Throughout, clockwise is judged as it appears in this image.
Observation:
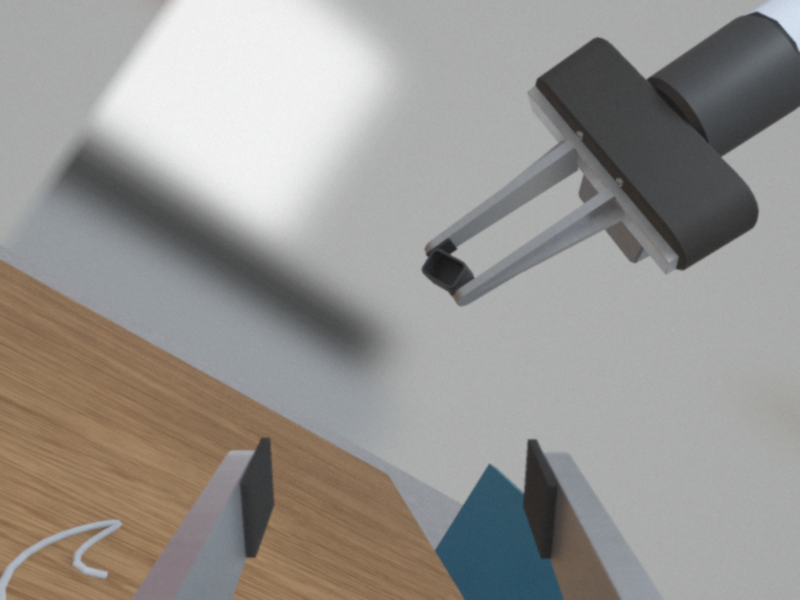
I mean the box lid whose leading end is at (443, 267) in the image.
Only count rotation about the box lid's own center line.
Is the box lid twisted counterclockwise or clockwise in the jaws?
counterclockwise
